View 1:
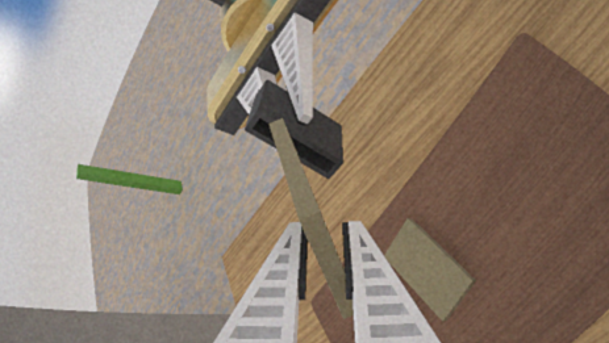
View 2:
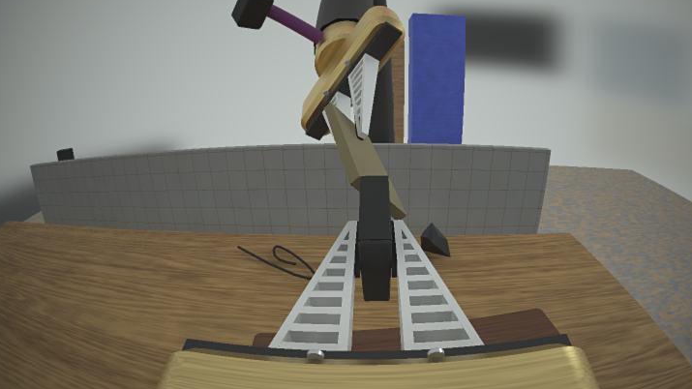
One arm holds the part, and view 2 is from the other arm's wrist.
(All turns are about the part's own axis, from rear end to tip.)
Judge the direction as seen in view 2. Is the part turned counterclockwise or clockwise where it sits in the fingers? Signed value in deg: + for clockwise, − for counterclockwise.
18
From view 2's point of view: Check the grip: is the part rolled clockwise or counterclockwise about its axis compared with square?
clockwise
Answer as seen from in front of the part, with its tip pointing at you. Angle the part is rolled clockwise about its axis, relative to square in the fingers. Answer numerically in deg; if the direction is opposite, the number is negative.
18
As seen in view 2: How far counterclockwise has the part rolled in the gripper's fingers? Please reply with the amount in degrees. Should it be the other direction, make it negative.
-18
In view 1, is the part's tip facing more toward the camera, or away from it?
away
